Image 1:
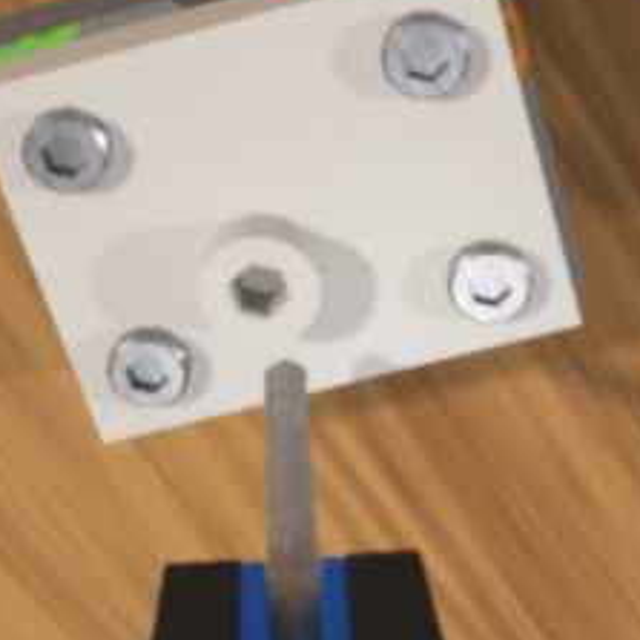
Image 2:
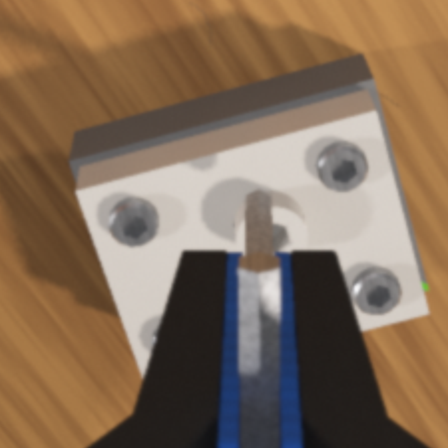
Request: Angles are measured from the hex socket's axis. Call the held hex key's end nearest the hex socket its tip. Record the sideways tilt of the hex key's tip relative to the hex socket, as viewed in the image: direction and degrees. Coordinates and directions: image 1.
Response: Left, 4°
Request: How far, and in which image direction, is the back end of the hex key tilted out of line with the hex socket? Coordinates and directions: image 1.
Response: 4° to the right
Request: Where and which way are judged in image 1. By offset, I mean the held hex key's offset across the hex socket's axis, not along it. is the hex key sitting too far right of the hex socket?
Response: yes
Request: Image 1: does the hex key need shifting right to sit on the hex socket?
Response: no
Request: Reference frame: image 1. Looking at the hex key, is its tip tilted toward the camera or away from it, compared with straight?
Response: toward
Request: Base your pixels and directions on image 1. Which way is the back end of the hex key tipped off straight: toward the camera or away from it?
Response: The back end is tipped away from the camera.
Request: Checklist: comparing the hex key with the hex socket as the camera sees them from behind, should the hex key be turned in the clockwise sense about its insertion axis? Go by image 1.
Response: No
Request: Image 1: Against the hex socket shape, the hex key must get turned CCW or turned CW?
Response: CCW
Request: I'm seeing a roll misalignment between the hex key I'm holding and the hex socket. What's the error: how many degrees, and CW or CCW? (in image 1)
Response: 15° CW
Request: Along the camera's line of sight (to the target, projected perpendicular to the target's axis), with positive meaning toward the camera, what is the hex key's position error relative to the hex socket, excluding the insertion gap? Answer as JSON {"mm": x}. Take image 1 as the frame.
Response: {"mm": -5.5}
